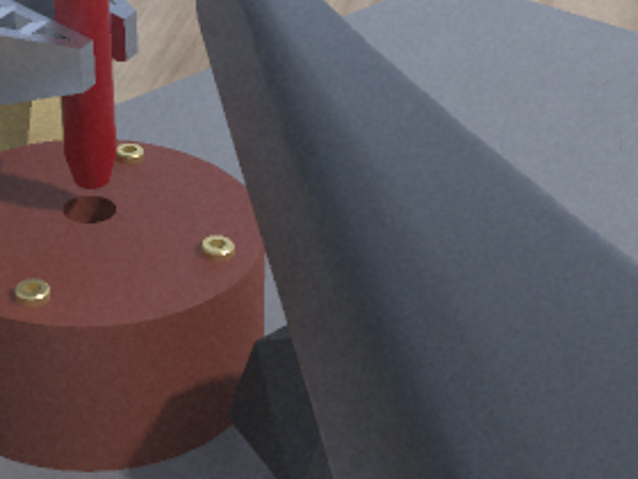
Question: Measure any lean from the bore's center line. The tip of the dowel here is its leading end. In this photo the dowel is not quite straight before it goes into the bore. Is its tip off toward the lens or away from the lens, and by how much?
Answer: Away from the lens, 3°
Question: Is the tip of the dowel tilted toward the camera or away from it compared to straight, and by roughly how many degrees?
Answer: Away from the camera, 3°
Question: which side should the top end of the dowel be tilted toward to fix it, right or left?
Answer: right
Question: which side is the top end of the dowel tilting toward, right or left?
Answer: left
